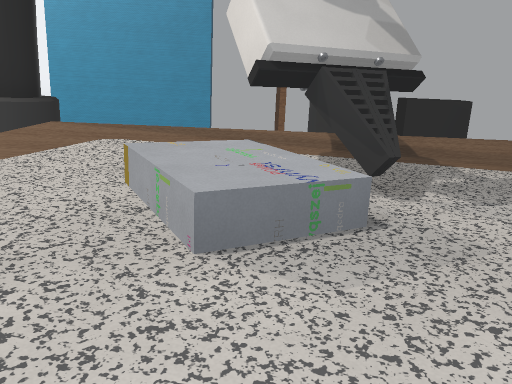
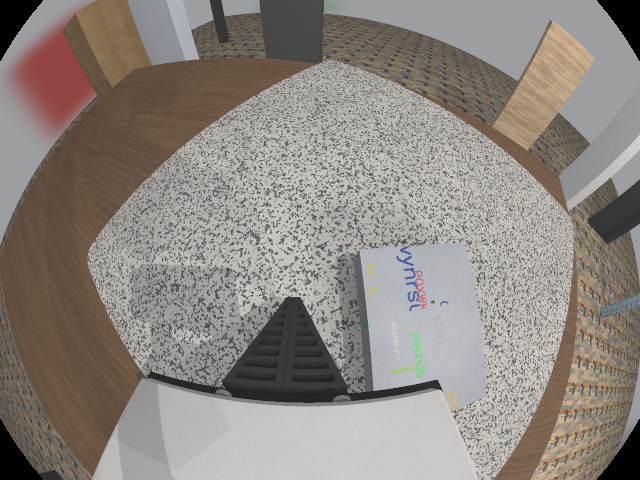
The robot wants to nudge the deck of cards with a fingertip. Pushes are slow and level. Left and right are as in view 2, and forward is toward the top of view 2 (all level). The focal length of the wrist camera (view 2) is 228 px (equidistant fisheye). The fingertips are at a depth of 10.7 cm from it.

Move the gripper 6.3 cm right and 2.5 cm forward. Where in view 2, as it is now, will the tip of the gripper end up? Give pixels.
[412, 262]

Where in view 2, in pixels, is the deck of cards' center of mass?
[424, 332]

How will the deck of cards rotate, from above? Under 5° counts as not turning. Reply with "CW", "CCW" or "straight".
CW

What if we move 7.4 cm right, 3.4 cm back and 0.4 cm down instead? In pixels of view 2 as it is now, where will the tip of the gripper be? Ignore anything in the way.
[434, 366]

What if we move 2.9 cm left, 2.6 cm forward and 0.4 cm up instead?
[240, 257]

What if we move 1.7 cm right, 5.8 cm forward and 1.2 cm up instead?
[328, 196]
